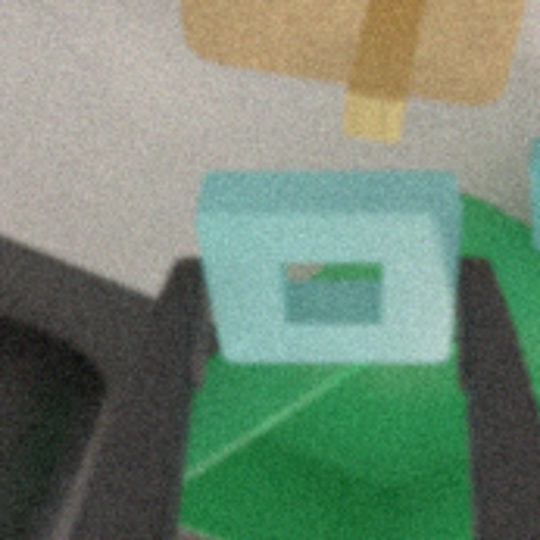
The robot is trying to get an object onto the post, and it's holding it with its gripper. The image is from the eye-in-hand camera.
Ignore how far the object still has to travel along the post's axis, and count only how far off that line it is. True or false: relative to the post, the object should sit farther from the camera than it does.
False
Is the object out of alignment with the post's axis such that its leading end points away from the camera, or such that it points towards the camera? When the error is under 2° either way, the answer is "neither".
away
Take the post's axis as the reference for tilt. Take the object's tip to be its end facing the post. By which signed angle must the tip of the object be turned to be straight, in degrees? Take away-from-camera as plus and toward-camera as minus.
-3.4°
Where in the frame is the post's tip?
(372, 119)
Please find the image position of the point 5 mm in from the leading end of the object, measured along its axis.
(332, 277)
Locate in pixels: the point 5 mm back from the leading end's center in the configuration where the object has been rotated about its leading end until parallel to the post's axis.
(327, 278)
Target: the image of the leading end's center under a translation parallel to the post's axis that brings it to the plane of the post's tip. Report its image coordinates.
(361, 132)
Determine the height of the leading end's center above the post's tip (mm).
24.8 mm
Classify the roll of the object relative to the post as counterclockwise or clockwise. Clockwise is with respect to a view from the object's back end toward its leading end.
counterclockwise
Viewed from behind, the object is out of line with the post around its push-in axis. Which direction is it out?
Counterclockwise
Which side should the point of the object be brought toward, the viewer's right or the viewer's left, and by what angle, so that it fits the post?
The viewer's right, 8.3°
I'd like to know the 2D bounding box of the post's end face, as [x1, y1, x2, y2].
[342, 93, 404, 144]
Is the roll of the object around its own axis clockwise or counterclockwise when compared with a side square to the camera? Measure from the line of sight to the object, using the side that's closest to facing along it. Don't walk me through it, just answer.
counterclockwise
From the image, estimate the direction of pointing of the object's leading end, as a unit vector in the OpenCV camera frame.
[0.00, -0.78, 0.62]
